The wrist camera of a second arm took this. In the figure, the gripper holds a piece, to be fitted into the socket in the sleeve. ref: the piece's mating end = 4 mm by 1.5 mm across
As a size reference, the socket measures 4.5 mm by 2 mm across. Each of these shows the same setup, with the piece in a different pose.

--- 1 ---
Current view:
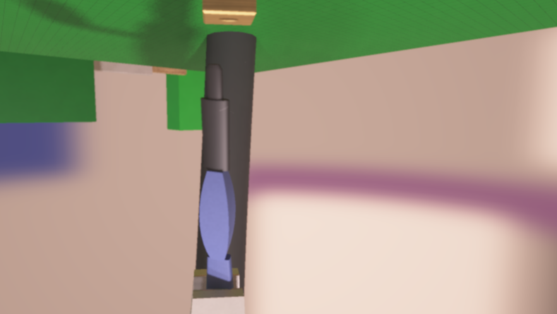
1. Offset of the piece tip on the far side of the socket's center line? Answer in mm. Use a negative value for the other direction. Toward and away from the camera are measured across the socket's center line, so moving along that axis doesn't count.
0
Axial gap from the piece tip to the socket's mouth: 10 mm

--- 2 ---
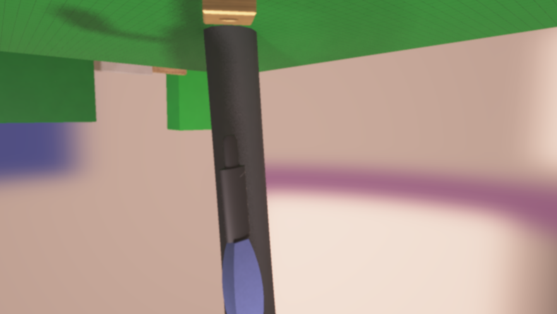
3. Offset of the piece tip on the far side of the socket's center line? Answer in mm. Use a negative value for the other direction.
4
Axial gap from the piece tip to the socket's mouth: 26 mm

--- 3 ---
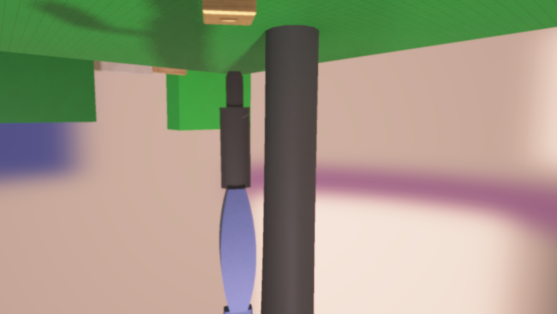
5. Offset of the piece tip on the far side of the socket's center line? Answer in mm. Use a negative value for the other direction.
0
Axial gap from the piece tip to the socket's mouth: 11 mm

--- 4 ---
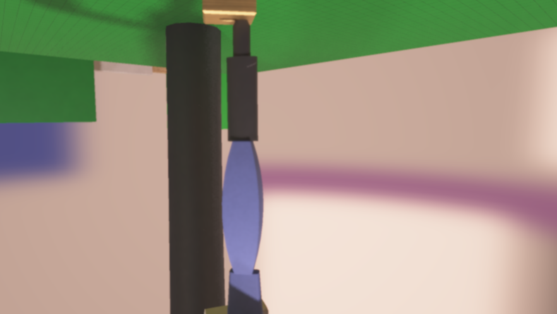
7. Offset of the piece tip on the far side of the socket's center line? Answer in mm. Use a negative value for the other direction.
0
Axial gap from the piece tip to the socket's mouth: 0 mm

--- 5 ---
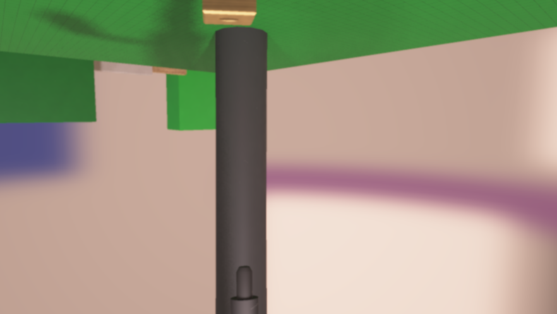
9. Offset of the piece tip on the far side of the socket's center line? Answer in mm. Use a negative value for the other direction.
2
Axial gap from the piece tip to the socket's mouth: 58 mm

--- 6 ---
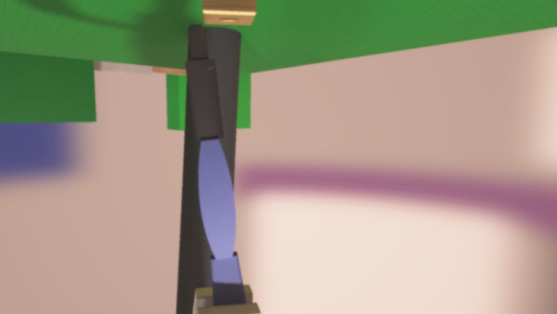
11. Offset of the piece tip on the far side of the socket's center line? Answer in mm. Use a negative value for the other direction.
4
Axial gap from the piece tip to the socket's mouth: 0 mm

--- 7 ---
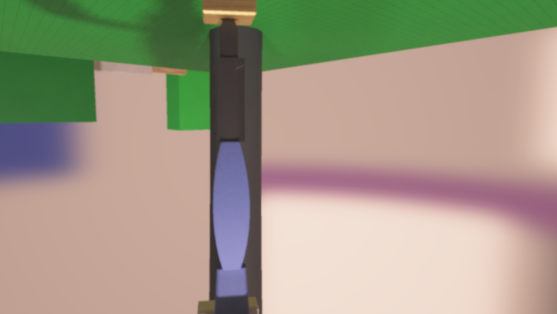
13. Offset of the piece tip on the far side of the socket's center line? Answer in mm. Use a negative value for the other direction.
0
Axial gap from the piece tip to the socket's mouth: 0 mm

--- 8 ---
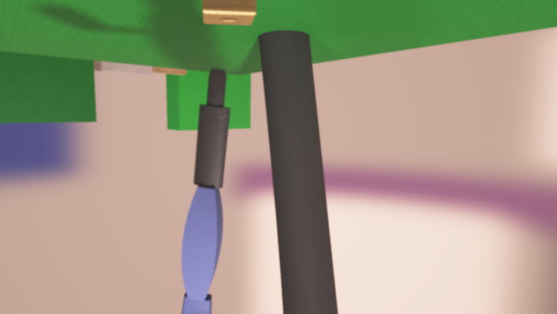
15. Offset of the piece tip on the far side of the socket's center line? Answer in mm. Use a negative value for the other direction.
-3
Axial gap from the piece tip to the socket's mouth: 11 mm
